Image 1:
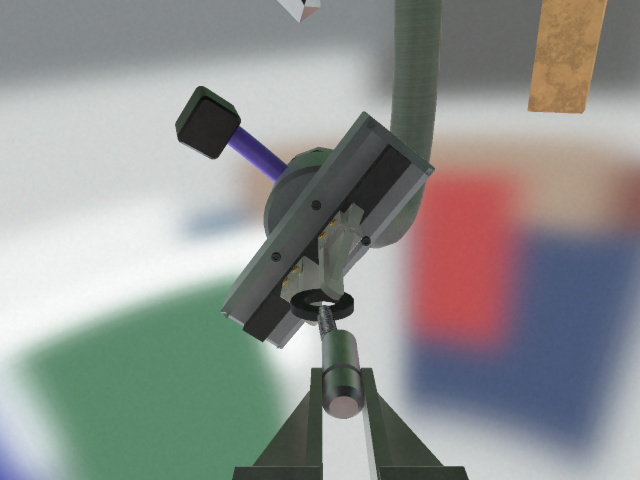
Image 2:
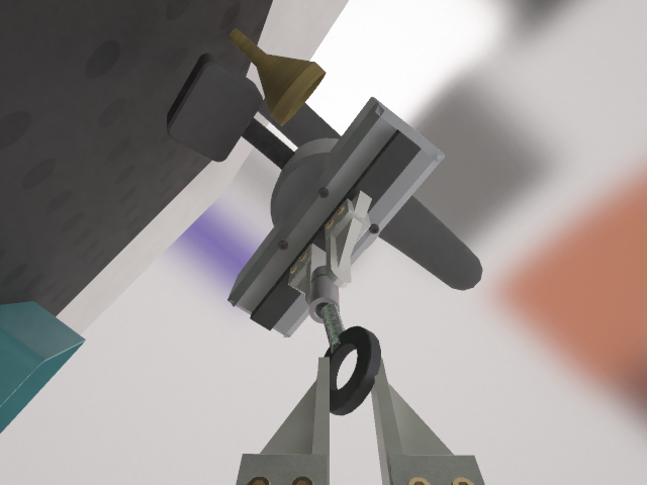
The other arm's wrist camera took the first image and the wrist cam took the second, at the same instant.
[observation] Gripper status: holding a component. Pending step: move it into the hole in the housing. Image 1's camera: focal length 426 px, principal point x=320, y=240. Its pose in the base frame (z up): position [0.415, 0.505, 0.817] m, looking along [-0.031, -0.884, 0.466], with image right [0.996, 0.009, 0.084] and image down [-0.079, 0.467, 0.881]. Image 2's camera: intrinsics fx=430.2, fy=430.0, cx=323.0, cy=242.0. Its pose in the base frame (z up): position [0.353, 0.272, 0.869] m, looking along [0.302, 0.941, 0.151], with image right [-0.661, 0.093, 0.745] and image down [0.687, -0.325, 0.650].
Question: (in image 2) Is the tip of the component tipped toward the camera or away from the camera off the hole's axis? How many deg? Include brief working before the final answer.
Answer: Tip at x=329, y=310
30 mm back along its center line: x=346, y=369
If it were straight, that would be at x=329, y=369
The difference has a component of 1.4 px away from the camera
At about 2.91 px/mm, that's 1.4 / 2.91 = 0.5 mm
Its back end leans asin(0.5 / 30) = 1° that way, so its tip points toward the camera
Answer: toward, 1 degree
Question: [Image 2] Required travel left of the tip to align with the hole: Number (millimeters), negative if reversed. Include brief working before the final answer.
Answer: Tip at x=329, y=310, hole at x=324, y=310
Gap along the axis ≈ 2.8 mm
Pushed straight in, it lands at x=329, y=306
Its miss has a component of 5.2 px right
Scale that way ≈ 2.89 px/mm
Offset = 5.2 / 2.89 = 1.8 mm
Answer: 1.8
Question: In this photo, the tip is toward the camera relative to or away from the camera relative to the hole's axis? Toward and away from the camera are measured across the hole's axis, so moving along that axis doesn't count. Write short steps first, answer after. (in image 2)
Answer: Image 2: tip at x=329, y=310, hole at x=324, y=310
Image 1: tip at x=330, y=339, hole at x=339, y=344
Let g be the gap along the axis, d the offset away from image 2's camera, and s the offset to the right in image 2
s ≈ 1.8 mm
In image 2 it looks -0.1 mm out along the axis: 0.53 g + 0.85 d - 0.01 s = -0.1
In image 1 it looks 1.5 mm out along the axis: 0.58 g - 0.53 d - 0.62 s = 1.5
Solving: g = 2.8 mm, d = -1.9 mm
Answer: toward
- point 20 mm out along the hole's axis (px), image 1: x=336, y=310
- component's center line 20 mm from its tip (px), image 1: x=324, y=313
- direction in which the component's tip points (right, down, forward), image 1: [0.08, 0.23, -0.97]
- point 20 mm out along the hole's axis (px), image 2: x=323, y=346
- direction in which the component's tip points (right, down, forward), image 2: [-0.15, -0.41, 0.90]
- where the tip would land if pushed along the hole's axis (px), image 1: x=330, y=345
